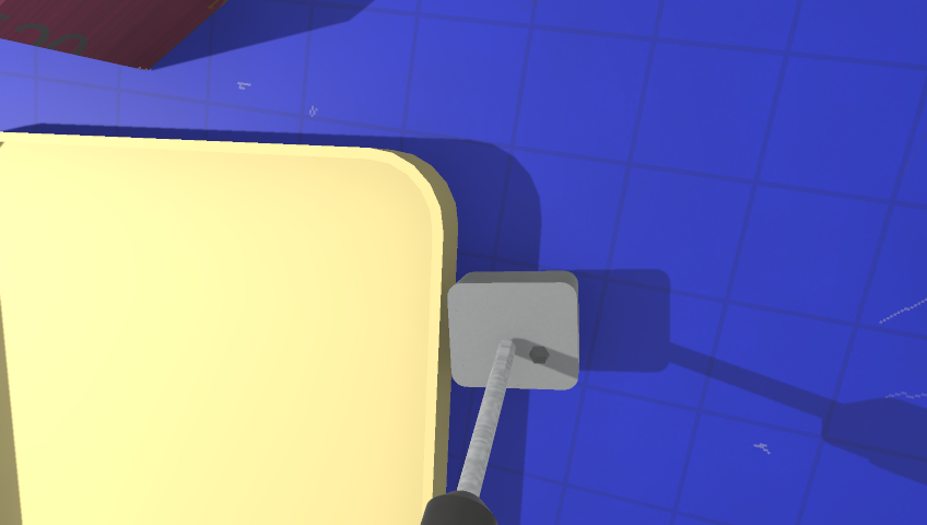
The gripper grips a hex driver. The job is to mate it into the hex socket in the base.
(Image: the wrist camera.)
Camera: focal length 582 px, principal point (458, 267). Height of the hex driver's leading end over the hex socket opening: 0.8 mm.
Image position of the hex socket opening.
(539, 354)

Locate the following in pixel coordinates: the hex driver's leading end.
(507, 345)

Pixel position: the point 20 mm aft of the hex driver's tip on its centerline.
(489, 413)

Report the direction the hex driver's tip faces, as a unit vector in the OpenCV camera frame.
[0.25, -0.57, 0.78]

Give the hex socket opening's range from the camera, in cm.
13.3 cm

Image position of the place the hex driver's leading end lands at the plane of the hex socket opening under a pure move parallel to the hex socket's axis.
(508, 344)

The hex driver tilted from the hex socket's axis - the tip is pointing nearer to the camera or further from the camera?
nearer

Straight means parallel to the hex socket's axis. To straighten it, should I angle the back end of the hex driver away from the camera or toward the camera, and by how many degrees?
Toward the camera, 25.1 degrees

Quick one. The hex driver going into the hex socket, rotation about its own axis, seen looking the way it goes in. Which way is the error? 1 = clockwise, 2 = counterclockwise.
1

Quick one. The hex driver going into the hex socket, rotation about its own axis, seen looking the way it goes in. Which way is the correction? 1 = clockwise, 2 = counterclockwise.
2

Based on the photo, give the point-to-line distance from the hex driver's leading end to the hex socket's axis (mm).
7.3

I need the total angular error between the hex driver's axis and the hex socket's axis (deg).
25.5
